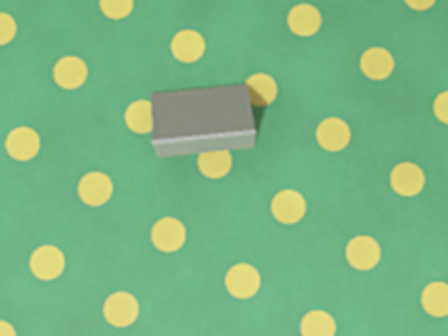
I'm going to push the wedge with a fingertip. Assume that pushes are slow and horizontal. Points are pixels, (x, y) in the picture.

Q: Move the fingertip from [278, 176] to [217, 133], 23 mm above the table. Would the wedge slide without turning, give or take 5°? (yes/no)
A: no
